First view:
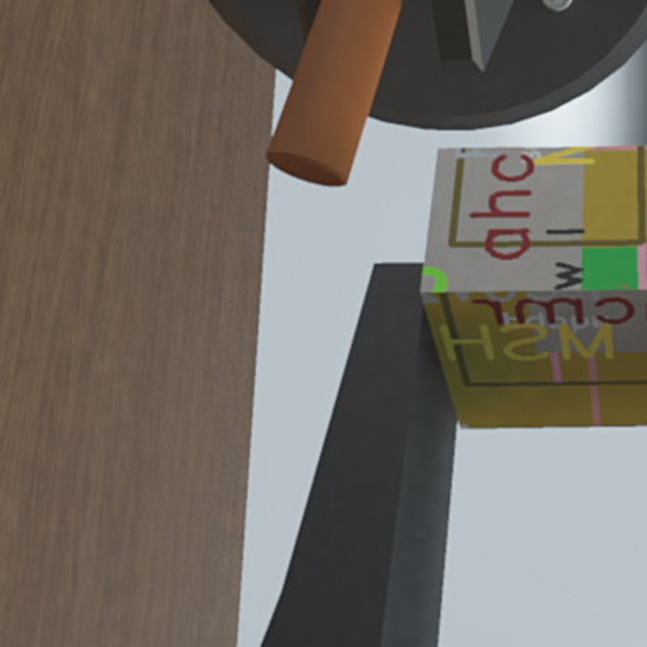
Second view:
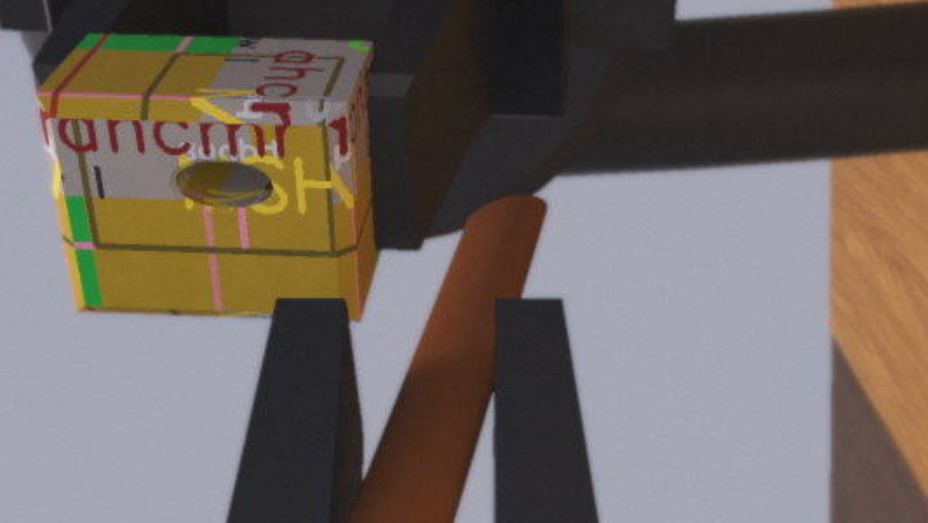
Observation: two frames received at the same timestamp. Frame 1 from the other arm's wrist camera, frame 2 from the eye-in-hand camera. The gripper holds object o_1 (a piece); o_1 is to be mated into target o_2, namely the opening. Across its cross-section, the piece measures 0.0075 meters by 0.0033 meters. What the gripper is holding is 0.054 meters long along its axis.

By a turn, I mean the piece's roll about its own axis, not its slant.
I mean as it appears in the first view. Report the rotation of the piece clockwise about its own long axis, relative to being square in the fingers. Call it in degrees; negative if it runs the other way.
24.1

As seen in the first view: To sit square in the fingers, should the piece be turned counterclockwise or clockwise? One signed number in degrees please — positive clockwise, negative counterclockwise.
-24.1

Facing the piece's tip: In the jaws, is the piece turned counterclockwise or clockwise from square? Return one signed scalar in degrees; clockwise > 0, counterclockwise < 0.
24.1

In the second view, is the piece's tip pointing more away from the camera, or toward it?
away

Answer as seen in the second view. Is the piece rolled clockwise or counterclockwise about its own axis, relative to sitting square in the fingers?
counterclockwise
